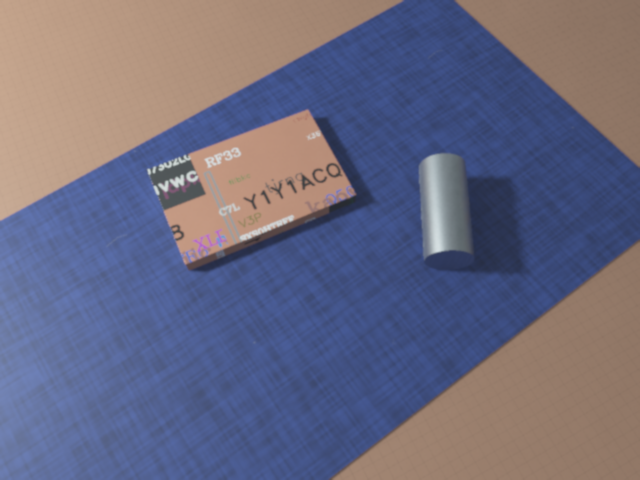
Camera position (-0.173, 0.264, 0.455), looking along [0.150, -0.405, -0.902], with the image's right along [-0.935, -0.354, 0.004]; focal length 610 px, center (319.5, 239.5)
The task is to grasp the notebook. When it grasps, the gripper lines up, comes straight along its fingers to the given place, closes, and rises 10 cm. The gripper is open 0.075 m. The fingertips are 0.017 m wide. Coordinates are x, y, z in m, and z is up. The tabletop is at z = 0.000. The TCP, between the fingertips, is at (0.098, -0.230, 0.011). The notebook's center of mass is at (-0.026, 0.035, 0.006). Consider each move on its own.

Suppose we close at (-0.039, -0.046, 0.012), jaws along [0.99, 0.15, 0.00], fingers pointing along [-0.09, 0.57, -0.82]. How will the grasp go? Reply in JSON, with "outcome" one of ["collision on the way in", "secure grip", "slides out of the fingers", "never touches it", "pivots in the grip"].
{"outcome": "slides out of the fingers"}

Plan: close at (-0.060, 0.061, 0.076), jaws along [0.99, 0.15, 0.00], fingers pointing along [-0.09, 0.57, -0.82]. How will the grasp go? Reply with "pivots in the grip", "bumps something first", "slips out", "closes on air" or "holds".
closes on air
